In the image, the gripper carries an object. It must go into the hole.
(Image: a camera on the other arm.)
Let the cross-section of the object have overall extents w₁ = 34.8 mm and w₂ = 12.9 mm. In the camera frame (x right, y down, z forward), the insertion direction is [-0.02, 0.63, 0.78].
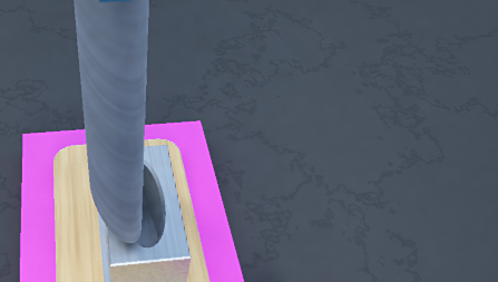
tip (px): [114, 200]
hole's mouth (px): [141, 199]
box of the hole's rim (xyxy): [120, 159, 162, 243]
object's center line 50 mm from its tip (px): [110, 75]
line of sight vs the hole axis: 36°
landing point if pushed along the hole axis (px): [114, 205]
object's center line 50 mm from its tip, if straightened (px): [110, 79]
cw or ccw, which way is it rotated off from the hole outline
ccw
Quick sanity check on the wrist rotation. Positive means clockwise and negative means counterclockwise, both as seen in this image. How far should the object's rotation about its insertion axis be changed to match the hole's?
14°
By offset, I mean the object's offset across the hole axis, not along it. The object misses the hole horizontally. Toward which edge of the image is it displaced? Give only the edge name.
left
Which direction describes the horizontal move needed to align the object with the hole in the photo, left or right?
Right
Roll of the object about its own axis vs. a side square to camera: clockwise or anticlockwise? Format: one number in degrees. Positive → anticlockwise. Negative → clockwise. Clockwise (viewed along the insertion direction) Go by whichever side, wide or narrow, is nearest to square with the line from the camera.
18
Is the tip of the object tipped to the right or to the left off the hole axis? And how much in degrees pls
0°
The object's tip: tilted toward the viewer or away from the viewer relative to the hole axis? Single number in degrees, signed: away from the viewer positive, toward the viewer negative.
-2
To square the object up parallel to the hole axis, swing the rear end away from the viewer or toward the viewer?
toward
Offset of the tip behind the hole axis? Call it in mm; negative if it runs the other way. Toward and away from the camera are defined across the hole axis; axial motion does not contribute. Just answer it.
-2.6
